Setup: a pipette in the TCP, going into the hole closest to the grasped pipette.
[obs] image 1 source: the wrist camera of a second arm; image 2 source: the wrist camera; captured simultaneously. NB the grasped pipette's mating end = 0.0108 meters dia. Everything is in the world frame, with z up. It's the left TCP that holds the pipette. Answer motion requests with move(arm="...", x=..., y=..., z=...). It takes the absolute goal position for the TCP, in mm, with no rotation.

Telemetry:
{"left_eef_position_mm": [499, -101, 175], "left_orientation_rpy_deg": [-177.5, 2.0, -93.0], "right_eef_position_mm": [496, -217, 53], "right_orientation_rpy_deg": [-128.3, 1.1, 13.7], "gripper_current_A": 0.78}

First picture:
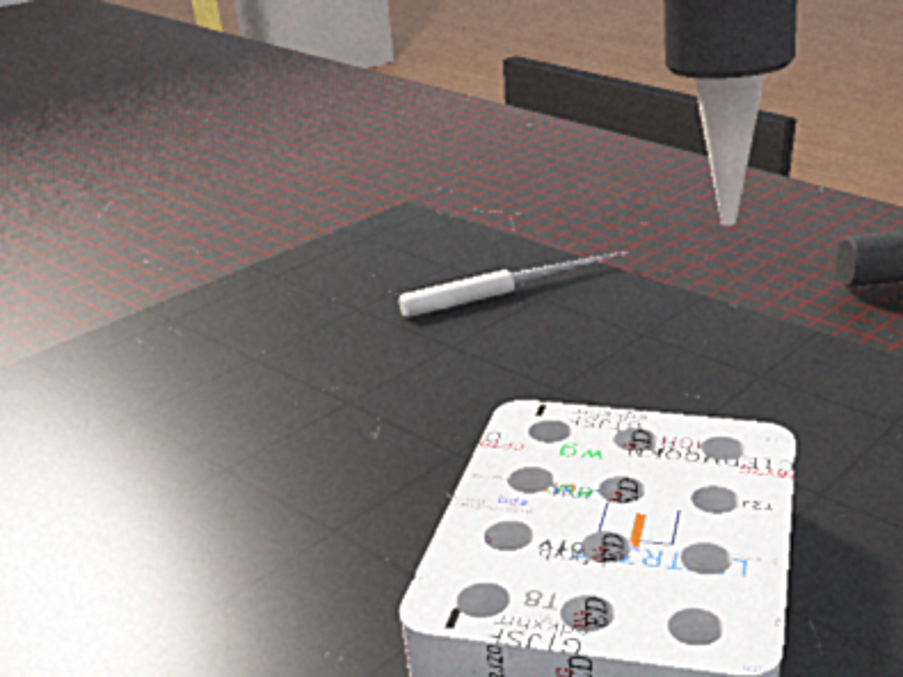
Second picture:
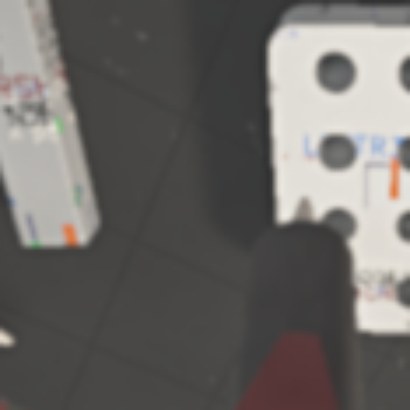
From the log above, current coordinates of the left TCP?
[499, -101, 175]
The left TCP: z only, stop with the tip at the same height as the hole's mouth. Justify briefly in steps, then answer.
Now at [499, -101, 175]
Move by [0, 0, -88]
x: 499 + 0 = 499
y: -101 + 0 = -101
z: 175 - 88 = 87
Answer: move(arm="left", x=499, y=-101, z=87)
